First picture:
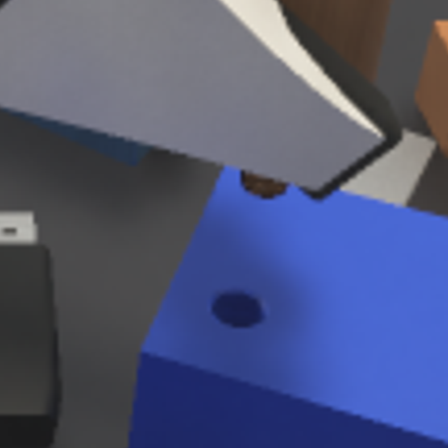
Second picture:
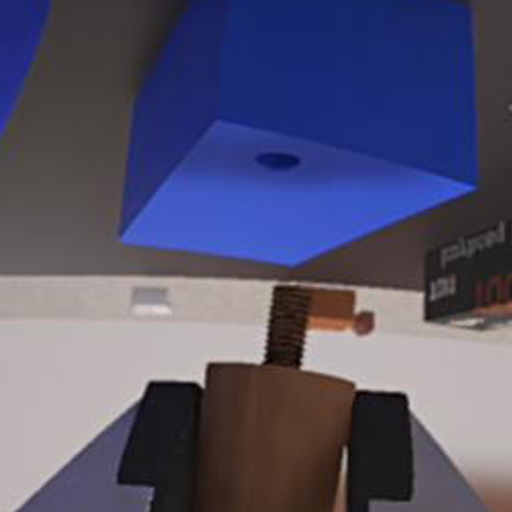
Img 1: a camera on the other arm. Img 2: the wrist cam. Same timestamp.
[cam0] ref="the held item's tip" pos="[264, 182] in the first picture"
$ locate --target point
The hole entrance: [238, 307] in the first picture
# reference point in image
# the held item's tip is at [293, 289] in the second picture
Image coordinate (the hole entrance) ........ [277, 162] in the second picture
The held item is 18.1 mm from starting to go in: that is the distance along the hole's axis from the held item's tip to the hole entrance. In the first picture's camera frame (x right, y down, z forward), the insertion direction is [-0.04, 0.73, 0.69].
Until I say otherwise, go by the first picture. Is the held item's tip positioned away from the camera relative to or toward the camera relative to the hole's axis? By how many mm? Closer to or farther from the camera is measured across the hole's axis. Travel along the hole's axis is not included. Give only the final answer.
away, 3.4 mm
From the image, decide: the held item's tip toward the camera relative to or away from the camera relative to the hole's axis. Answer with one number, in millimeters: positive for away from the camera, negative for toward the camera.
3.4
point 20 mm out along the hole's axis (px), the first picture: [260, 187]
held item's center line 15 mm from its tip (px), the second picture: [278, 396]
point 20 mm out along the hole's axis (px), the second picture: [269, 299]
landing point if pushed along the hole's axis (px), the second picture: [299, 167]
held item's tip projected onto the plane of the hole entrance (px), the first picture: [244, 290]
